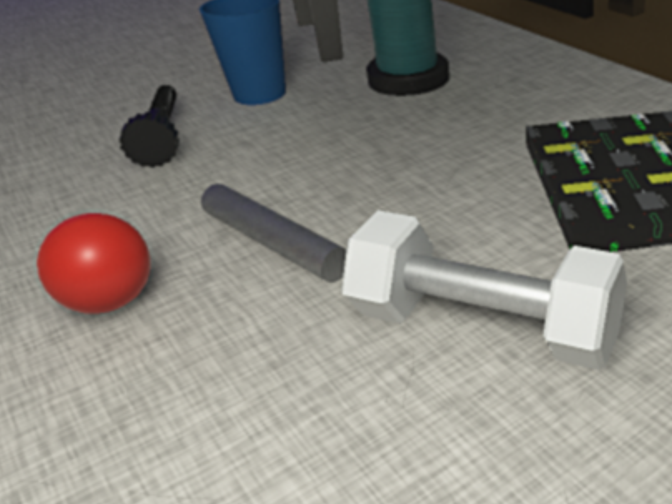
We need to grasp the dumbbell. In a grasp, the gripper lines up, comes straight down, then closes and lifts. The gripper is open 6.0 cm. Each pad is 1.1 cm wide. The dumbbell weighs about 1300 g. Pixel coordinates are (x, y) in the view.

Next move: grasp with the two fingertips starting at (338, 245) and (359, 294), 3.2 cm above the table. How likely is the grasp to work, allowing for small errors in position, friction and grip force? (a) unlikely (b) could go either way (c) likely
a
